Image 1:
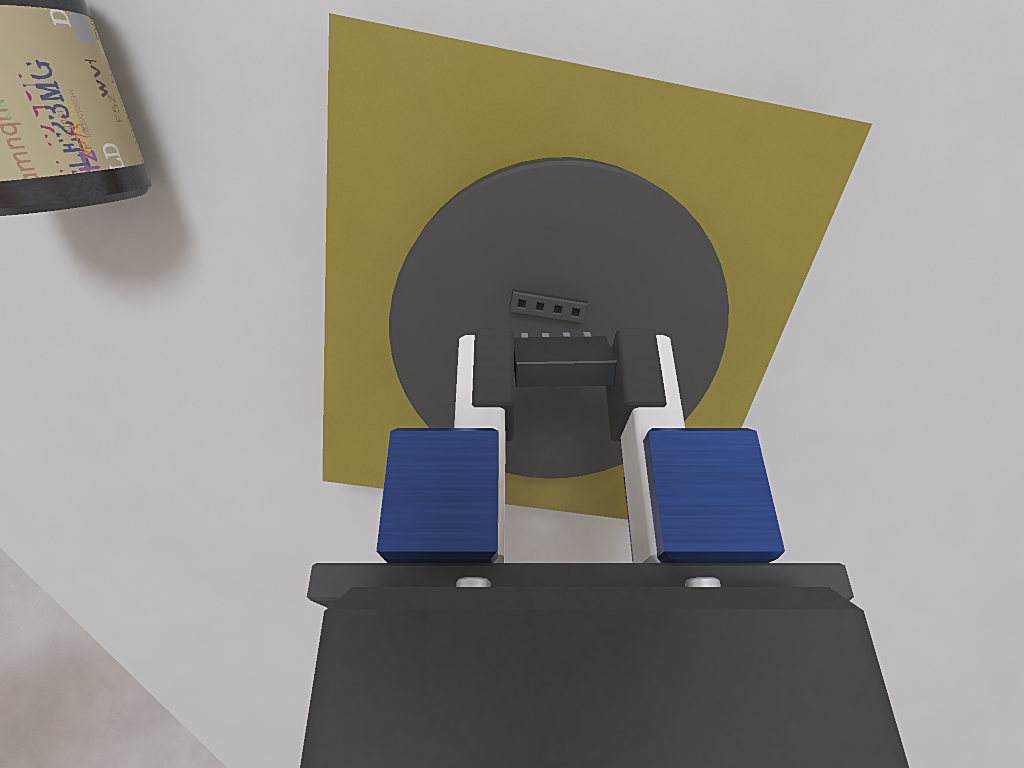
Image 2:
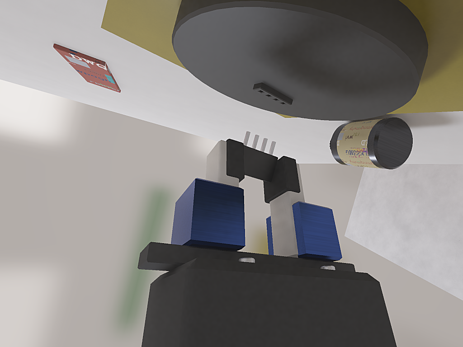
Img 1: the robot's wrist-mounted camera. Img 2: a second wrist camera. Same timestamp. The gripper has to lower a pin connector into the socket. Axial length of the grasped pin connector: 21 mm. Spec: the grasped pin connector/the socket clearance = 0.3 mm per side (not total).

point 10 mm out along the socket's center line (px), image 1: [551, 321]
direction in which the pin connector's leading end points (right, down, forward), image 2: [0.28, -0.96, 0.01]
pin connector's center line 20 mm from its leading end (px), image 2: [250, 175]
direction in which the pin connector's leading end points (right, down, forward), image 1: [-0.04, -0.49, 0.87]
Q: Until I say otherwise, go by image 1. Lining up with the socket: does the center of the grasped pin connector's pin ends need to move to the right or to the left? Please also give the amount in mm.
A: left, 0.1 mm
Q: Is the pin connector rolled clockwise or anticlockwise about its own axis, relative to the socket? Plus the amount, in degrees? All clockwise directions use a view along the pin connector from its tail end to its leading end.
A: anticlockwise, 10°
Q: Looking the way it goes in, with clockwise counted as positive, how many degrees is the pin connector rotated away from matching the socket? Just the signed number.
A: -10
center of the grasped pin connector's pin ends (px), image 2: [261, 136]
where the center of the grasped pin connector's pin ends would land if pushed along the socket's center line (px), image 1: [549, 308]
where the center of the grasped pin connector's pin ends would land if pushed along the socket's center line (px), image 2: [272, 97]
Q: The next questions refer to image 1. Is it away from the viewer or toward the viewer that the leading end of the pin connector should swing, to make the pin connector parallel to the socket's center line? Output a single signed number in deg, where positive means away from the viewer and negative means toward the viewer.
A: +2
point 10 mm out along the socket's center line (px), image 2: [267, 117]
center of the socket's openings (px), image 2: [272, 97]
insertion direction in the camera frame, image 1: [-0.01, -0.46, 0.89]
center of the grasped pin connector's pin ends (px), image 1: [555, 335]
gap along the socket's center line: 19.9 mm
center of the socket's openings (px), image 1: [549, 308]
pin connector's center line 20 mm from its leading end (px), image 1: [565, 373]
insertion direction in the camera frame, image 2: [0.27, -0.96, -0.03]
